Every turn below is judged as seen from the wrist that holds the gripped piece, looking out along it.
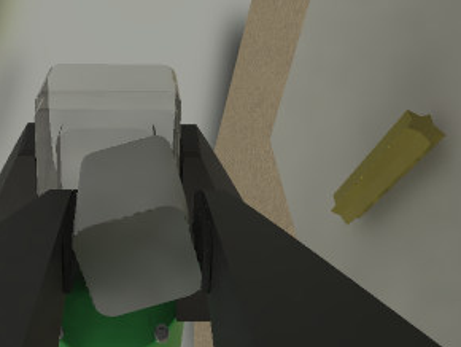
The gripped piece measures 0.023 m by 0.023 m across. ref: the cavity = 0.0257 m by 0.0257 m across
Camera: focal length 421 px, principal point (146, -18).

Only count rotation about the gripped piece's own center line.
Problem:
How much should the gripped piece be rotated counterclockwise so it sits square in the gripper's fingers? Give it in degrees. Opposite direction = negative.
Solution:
-16

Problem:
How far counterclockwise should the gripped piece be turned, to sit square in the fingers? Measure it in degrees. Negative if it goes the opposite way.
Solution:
-16
